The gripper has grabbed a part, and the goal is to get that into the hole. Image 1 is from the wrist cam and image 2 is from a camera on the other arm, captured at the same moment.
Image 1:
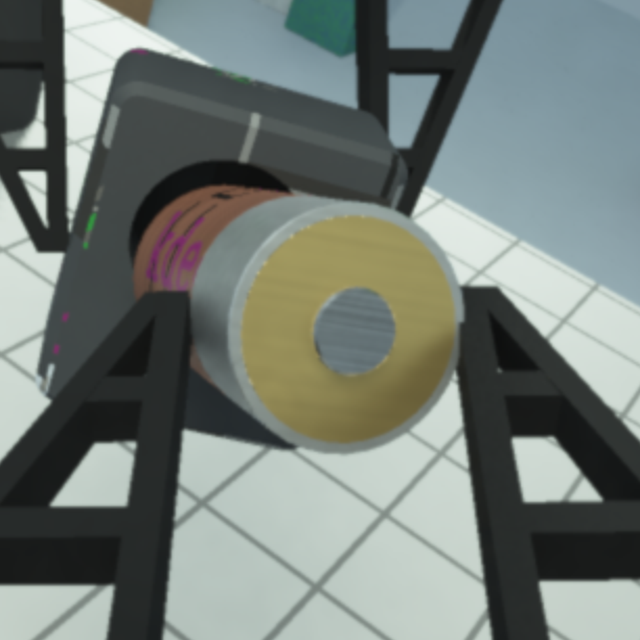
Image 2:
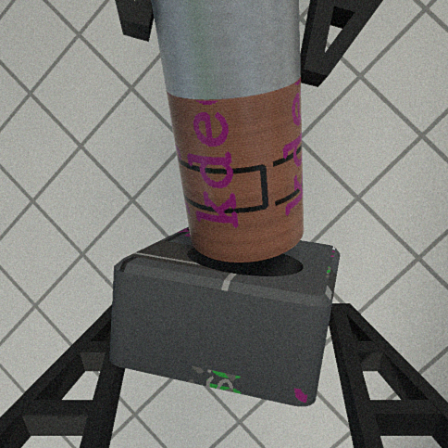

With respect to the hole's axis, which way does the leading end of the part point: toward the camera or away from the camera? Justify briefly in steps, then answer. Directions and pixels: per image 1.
Leading end at [222, 275]
50 mm back along its center line: [351, 330]
If it were straight, that would be at [248, 477]
The difference has a component of 113.1 px toward the camera
At about 8.39 px/mm, that's 113.1 / 8.39 = 13.5 mm
Its tail end leans asin(13.5 / 50) = 16° that way, so its leading end points away from the camera
So: Away
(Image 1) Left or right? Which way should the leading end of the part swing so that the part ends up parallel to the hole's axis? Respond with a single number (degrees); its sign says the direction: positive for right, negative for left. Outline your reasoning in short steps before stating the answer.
Leading end at [222, 275]
50 mm back along its center line: [351, 330]
If it were straight, that would be at [248, 477]
The difference has a component of 120.4 px right
At about 9.76 px/mm, that's 120.4 / 9.76 = 12.3 mm
Its tail end leans asin(12.3 / 50) = 14° that way, so its leading end points left
So: 14
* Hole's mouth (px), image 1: [219, 245]
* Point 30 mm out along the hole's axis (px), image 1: [232, 340]
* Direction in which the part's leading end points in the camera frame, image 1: [-0.32, -0.09, 0.94]
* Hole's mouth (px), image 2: [245, 258]
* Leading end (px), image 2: [247, 232]
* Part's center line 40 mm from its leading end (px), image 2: [229, 45]
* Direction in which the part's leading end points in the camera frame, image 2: [0.10, 0.83, 0.55]
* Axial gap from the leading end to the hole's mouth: 5.6 mm
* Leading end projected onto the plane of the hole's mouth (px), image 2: [244, 256]
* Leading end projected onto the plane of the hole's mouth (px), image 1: [220, 260]
